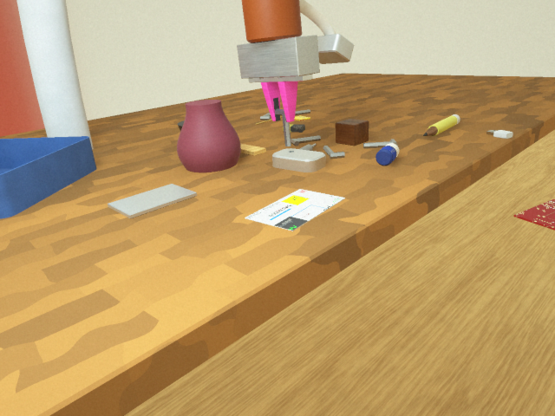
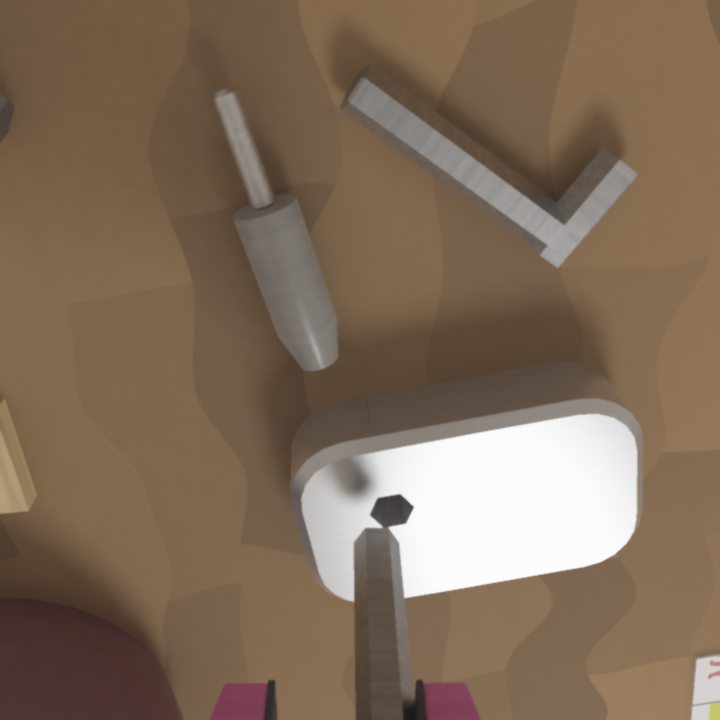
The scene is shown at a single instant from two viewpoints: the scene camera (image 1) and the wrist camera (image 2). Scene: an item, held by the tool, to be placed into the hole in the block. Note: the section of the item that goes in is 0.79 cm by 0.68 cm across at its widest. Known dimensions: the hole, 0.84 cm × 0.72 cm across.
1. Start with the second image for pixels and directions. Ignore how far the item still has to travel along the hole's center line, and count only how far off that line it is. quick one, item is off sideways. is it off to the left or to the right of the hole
to the left

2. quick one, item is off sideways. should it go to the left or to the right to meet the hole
to the right

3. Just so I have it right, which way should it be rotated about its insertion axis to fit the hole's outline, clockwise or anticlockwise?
Anticlockwise

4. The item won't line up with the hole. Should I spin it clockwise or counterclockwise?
Spin it 10° counterclockwise.

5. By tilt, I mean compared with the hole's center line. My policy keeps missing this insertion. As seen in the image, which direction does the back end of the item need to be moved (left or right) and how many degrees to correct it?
Right, 3 degrees

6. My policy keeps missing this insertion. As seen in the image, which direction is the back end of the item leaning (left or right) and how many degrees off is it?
Left, 3 degrees

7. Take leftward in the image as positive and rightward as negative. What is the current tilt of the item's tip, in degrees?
-3°
